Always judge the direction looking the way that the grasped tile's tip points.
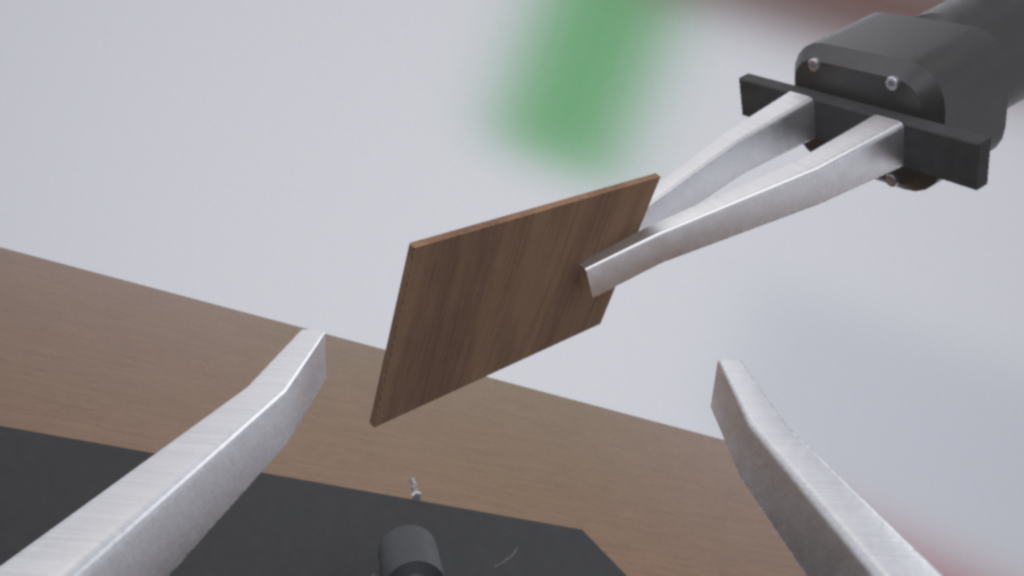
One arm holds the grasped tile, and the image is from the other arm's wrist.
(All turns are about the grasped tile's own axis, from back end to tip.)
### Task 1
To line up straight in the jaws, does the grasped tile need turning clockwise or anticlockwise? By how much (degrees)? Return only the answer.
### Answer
Clockwise, 16°
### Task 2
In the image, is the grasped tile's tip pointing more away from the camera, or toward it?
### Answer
Toward
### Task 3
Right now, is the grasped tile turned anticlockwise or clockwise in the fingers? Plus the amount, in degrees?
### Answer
Anticlockwise, 16°
